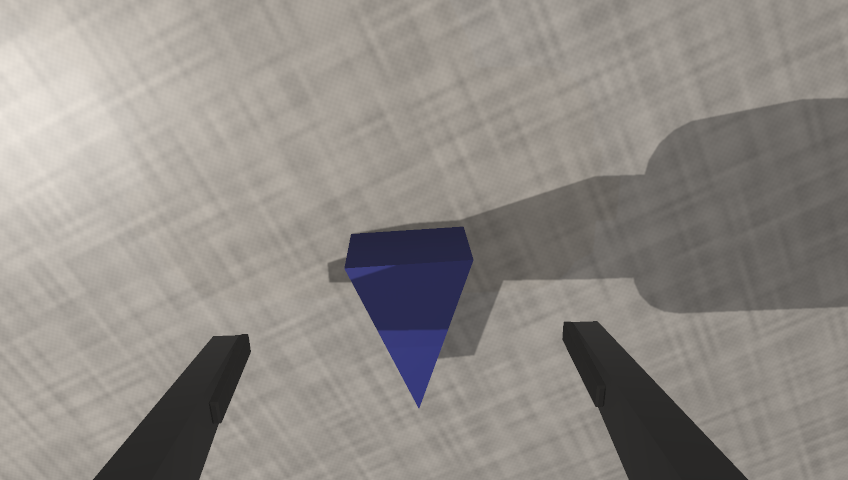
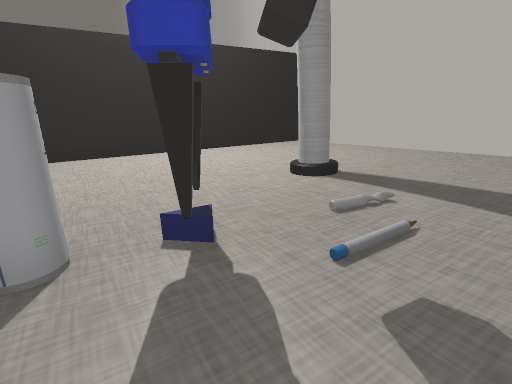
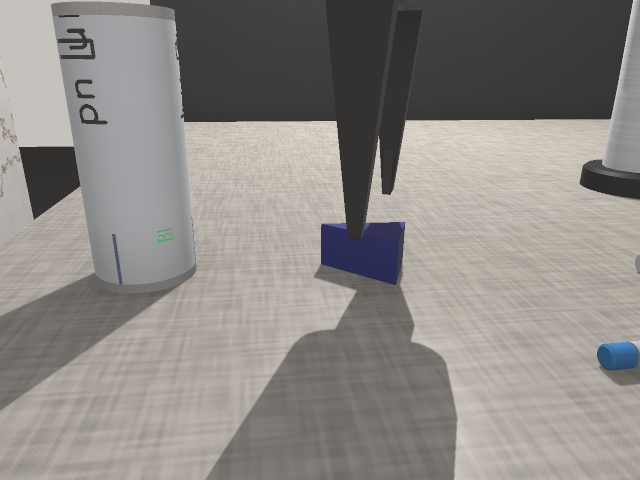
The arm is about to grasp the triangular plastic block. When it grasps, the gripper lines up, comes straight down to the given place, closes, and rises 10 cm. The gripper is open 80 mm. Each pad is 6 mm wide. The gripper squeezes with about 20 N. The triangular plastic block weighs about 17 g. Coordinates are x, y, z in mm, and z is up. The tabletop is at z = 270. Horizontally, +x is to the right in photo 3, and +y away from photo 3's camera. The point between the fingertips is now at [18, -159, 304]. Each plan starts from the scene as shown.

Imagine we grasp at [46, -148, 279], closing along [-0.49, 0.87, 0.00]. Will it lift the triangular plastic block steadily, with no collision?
No

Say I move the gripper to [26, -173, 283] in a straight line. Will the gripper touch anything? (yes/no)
no

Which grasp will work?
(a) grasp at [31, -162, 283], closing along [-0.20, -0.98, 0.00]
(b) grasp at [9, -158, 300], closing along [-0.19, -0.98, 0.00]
(a)

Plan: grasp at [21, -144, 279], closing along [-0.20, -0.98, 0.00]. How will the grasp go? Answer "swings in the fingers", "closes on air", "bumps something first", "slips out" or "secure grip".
secure grip

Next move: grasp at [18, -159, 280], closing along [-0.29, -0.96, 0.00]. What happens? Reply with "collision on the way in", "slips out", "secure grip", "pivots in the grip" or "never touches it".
secure grip

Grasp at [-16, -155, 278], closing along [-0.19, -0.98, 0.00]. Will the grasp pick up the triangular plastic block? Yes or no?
No

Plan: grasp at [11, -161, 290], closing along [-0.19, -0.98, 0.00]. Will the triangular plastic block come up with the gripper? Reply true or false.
true

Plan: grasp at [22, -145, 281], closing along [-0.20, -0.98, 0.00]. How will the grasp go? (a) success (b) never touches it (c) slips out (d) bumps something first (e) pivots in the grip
a

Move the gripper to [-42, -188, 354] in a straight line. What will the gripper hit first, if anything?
Nothing

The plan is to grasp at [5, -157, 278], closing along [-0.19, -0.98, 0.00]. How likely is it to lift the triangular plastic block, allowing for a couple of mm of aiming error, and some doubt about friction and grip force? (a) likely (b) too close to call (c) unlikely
a
